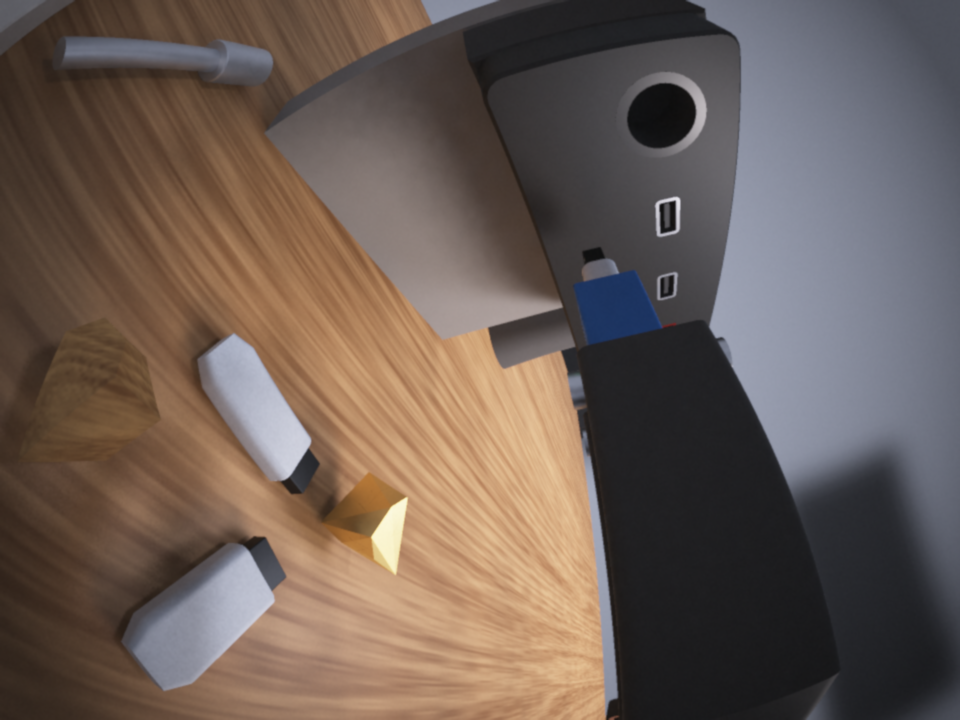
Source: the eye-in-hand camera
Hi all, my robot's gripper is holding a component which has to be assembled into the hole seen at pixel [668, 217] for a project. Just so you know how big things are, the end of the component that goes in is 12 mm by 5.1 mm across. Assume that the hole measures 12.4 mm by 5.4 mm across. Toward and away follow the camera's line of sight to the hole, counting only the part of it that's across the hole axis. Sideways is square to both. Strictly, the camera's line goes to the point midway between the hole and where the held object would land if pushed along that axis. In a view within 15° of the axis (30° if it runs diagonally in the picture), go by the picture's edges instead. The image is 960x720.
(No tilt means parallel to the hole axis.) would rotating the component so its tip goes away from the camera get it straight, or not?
no
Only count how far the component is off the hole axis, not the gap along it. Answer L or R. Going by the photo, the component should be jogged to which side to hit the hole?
R
